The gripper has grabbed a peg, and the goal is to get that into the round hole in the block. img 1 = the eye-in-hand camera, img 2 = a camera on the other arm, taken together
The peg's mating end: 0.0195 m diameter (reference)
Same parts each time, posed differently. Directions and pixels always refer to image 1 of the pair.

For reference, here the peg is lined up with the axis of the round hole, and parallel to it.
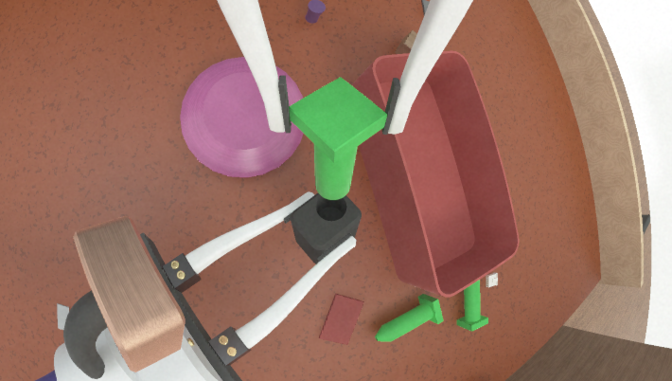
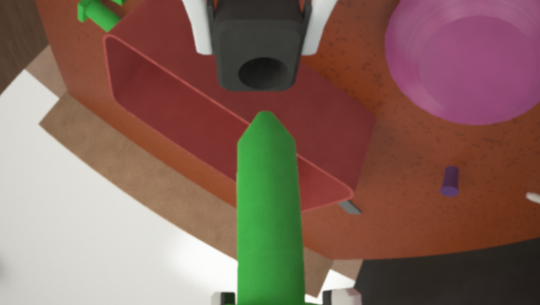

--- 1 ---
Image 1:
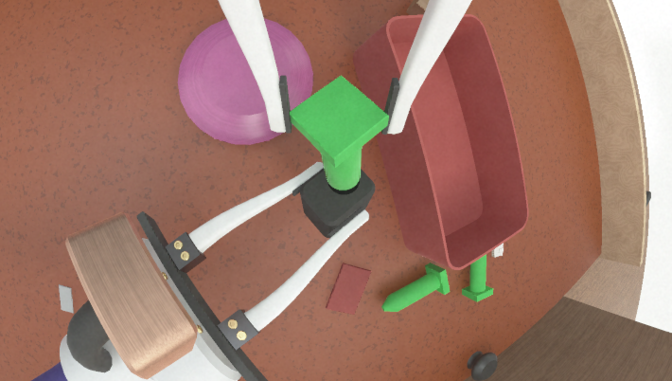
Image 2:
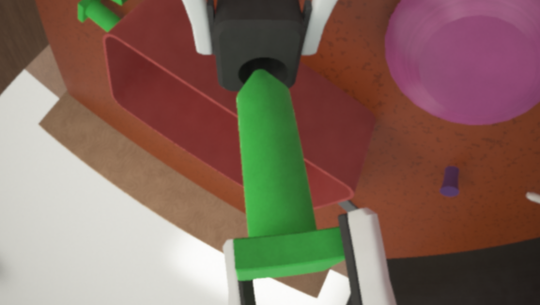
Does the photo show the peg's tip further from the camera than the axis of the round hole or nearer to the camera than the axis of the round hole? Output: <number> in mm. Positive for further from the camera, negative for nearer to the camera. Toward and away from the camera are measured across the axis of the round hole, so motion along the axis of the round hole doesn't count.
-2

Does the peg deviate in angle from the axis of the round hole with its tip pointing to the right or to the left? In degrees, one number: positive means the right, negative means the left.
6

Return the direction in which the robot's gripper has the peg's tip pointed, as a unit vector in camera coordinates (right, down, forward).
[0.09, 0.35, 0.93]

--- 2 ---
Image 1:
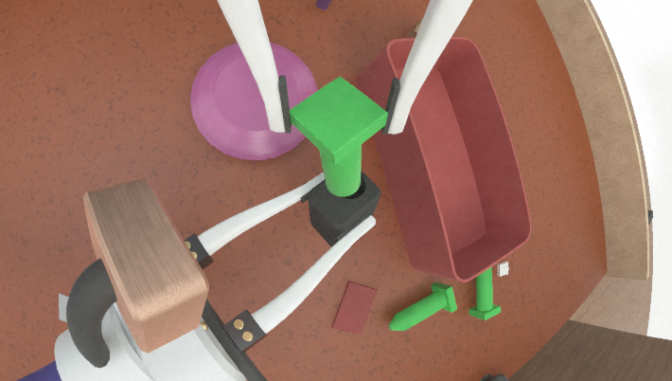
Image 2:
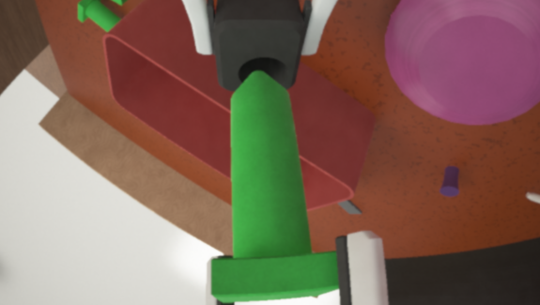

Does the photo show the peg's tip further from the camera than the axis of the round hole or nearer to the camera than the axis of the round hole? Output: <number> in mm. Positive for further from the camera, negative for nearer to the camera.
-8

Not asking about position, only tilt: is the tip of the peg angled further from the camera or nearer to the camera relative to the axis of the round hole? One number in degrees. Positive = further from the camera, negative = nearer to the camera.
3

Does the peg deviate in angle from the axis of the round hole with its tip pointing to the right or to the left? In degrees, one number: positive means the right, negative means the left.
5

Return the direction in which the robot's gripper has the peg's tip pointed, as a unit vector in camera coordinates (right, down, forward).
[0.09, 0.43, 0.90]

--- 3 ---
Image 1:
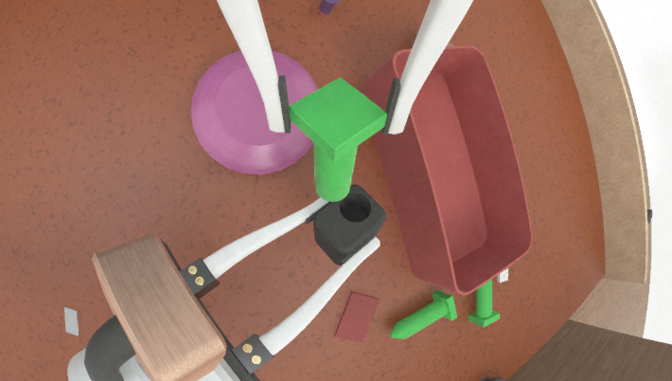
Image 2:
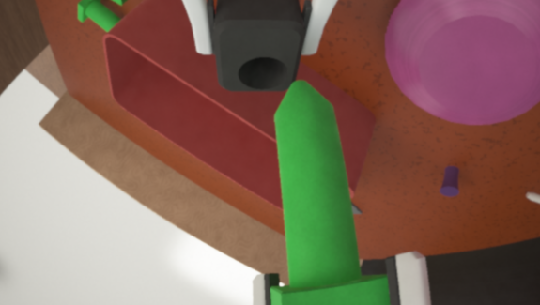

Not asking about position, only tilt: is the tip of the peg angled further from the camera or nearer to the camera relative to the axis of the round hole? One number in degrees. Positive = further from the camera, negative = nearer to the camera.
-4

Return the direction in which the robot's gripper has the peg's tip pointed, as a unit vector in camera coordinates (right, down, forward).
[-0.02, 0.49, 0.87]
